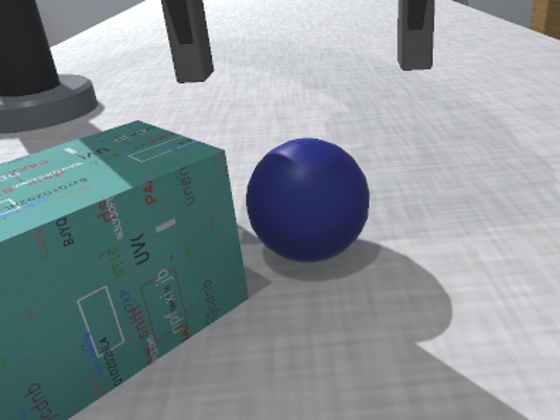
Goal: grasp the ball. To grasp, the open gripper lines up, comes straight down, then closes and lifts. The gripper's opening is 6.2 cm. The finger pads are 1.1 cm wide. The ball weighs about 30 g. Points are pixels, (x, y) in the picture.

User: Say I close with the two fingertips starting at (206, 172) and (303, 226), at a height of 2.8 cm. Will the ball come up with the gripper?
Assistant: No
